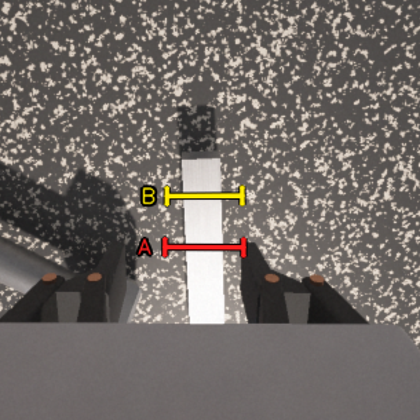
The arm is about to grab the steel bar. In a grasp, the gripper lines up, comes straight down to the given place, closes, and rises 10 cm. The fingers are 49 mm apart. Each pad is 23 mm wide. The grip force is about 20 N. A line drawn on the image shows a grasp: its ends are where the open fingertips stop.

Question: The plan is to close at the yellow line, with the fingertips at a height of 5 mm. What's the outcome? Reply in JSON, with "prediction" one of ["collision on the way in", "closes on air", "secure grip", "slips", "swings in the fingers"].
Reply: {"prediction": "secure grip"}
